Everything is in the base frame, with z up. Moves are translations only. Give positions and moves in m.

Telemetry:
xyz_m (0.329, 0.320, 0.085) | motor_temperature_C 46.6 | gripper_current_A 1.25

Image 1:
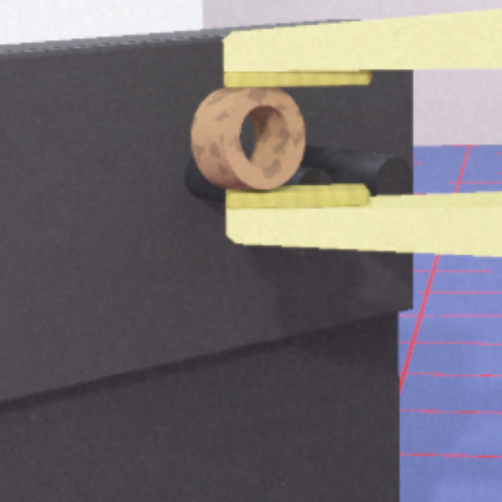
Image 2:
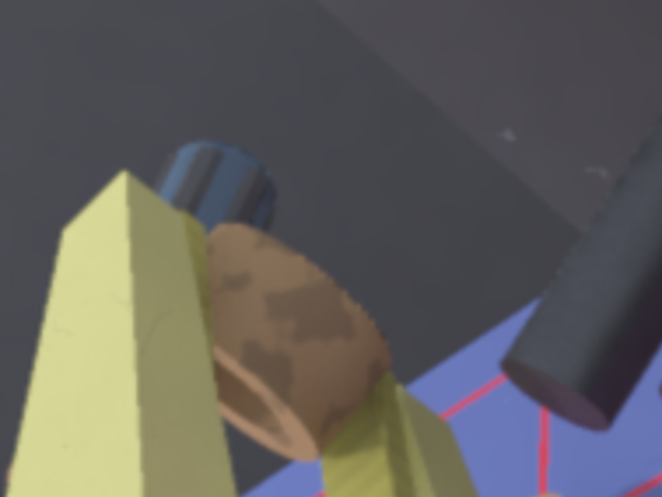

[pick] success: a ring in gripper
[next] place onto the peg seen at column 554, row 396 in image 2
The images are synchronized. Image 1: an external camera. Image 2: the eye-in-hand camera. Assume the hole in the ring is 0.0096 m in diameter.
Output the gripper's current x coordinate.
0.329
